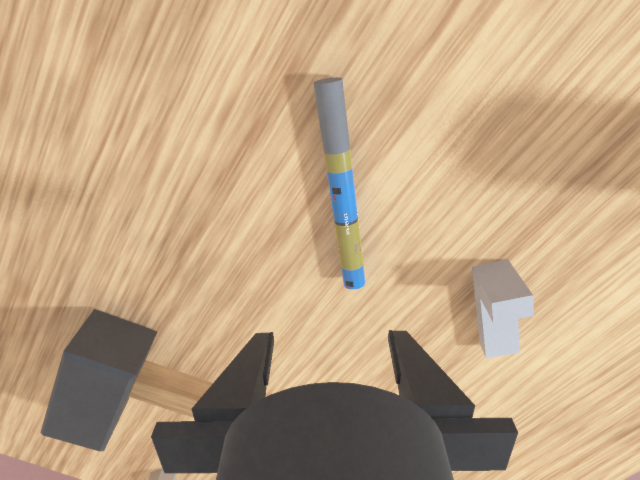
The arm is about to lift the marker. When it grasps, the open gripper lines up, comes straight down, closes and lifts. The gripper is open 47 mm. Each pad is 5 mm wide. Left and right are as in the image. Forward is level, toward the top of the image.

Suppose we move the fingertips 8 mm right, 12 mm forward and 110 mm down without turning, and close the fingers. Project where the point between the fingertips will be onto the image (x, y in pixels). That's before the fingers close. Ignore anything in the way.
[341, 198]

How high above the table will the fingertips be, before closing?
15 mm

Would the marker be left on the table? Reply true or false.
true
